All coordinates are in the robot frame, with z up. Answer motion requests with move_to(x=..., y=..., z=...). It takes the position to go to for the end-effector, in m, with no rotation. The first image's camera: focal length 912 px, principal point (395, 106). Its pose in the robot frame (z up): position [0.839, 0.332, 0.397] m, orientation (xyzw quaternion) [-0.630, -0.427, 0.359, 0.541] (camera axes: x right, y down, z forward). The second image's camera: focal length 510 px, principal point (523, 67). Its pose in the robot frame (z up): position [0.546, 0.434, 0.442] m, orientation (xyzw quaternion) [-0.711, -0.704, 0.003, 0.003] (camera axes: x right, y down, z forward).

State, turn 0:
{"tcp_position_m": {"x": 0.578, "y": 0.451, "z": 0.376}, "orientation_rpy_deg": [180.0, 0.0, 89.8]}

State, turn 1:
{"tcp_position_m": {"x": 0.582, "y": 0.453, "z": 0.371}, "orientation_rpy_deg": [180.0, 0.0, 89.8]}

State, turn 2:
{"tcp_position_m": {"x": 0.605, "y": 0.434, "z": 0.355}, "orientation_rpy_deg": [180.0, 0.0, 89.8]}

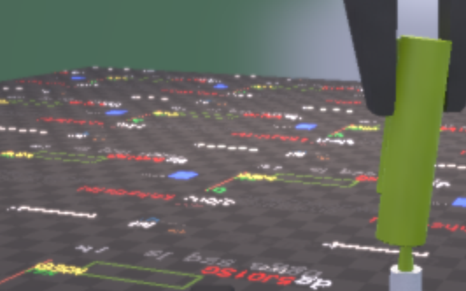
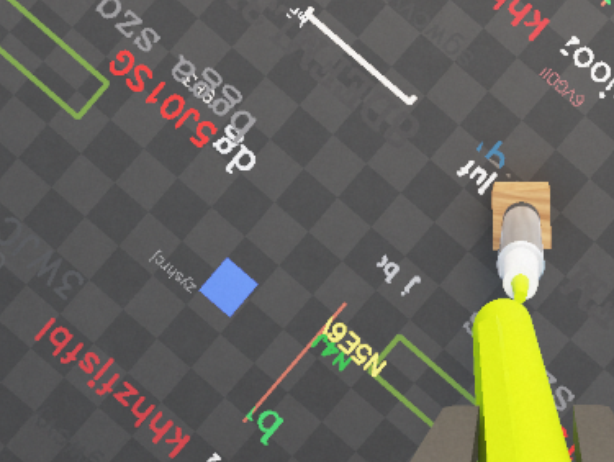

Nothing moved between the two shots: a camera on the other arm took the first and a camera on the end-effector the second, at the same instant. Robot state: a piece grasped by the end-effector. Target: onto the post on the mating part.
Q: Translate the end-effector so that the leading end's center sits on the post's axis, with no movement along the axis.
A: move_to(x=0.599, y=0.438, z=0.355)

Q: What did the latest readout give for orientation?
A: [180.0, 0.0, 89.8]
